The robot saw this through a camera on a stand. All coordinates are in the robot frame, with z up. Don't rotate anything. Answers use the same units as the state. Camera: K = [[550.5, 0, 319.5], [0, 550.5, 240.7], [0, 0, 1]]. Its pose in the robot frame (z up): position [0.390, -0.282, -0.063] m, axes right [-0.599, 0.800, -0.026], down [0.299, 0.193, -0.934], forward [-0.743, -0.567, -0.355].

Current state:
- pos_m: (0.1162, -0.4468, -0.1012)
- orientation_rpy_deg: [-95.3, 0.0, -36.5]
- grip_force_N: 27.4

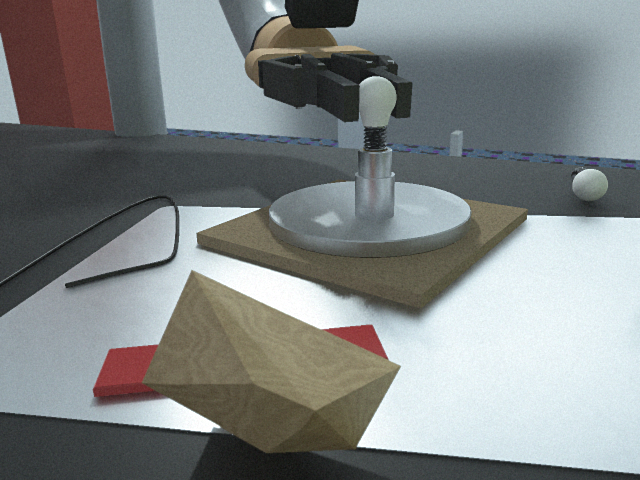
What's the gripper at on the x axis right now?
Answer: 0.1162
